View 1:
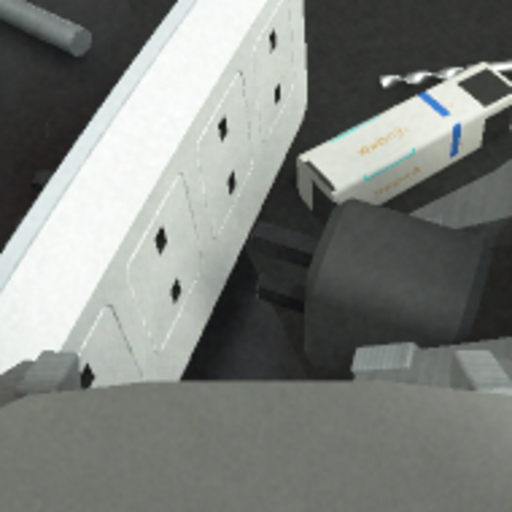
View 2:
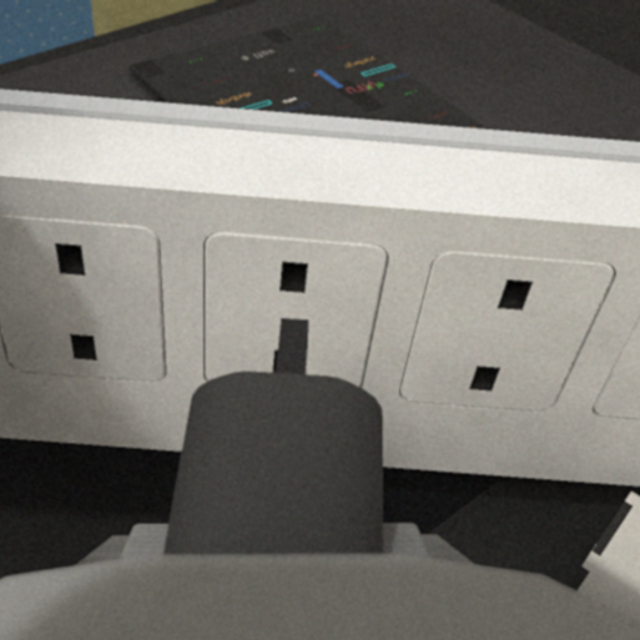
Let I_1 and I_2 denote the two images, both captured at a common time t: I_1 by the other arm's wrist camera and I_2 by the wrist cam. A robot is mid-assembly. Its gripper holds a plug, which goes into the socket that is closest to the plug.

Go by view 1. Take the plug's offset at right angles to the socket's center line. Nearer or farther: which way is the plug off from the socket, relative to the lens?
Nearer

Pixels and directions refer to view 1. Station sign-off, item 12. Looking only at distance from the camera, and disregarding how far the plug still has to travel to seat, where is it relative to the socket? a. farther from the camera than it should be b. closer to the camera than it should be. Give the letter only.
b

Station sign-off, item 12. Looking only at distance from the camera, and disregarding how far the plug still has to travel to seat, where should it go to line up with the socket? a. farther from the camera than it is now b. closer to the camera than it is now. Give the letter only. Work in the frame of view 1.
a

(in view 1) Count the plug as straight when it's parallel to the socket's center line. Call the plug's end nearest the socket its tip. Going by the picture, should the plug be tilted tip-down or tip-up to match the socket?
tip-down

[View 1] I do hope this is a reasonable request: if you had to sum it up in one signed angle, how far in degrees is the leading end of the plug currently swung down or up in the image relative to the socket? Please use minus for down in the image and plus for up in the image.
+4°

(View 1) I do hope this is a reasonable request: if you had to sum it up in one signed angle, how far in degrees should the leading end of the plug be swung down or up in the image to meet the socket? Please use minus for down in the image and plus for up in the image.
-4°

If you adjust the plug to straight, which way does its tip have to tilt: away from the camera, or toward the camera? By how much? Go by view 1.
Away from the camera, 3 degrees

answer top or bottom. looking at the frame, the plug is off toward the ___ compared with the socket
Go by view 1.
top
